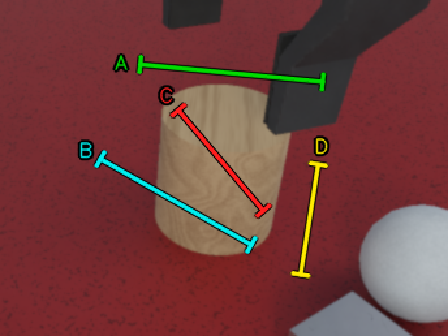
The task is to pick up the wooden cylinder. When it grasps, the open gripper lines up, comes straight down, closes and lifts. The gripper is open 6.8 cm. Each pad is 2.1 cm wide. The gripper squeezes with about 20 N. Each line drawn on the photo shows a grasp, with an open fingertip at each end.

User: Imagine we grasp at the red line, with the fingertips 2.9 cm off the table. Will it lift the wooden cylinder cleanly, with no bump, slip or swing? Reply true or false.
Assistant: true
